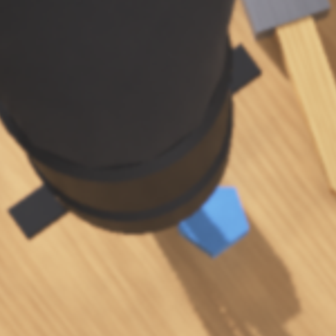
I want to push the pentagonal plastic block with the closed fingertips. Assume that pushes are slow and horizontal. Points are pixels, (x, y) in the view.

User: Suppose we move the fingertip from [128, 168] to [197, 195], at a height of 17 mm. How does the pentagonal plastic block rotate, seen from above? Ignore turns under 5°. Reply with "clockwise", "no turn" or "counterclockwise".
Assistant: clockwise

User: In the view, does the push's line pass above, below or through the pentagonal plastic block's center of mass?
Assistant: Above it

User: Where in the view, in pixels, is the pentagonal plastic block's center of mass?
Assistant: [213, 220]

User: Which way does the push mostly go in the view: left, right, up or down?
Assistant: right
